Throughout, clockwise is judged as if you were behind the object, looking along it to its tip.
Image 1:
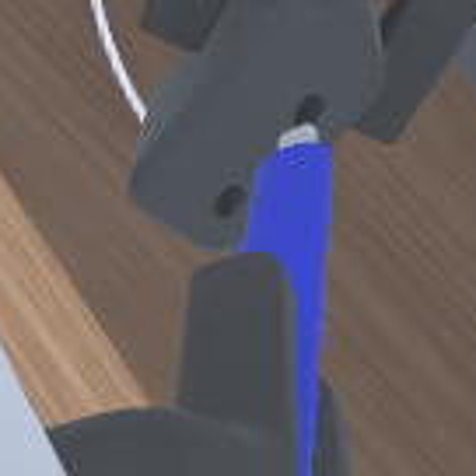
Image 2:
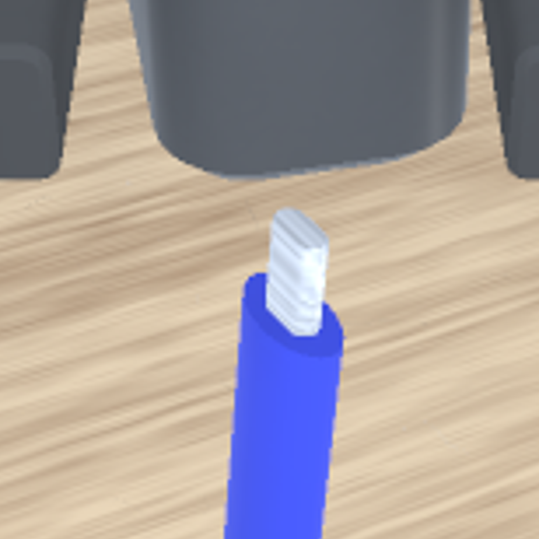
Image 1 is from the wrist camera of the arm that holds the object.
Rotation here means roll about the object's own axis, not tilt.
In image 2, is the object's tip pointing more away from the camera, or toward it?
toward
